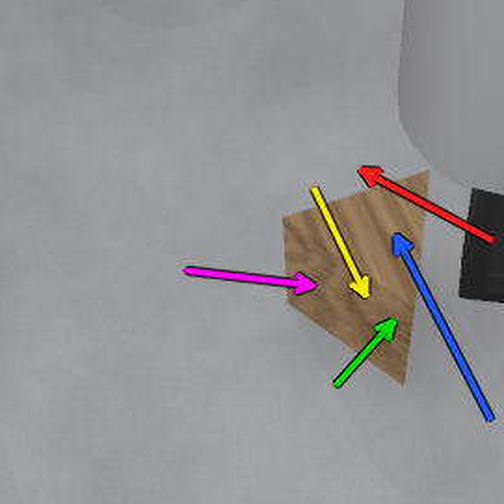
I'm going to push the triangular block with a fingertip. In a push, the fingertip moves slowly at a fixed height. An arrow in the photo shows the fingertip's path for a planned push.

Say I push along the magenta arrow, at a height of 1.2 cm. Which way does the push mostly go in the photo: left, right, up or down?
right

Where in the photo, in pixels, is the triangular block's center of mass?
(372, 274)

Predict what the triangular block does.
It slides along with almost no turn.
